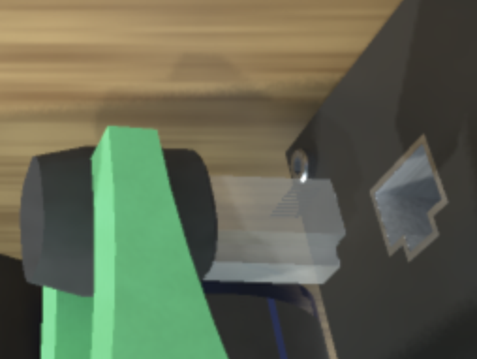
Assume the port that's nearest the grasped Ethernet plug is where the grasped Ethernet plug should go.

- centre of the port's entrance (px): (406, 196)
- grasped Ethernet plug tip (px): (321, 229)
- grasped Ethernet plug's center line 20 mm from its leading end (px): (148, 223)
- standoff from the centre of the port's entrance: 10 mm
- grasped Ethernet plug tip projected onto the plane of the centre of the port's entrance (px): (402, 235)
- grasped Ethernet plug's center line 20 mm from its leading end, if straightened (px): (150, 216)
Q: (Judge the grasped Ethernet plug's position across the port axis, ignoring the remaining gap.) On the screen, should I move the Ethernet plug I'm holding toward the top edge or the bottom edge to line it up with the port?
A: top
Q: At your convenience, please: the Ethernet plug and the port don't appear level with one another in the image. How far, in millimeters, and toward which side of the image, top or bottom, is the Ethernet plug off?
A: Toward the bottom, 4 mm
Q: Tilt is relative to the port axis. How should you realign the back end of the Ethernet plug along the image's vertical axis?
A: Tilt it up
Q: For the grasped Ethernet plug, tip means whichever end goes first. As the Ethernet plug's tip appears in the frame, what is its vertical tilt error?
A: Tip tilted up
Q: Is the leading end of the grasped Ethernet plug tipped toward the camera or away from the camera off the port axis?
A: toward
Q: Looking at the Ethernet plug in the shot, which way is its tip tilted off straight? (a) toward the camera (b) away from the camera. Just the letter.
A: a
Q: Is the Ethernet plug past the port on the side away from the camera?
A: Yes
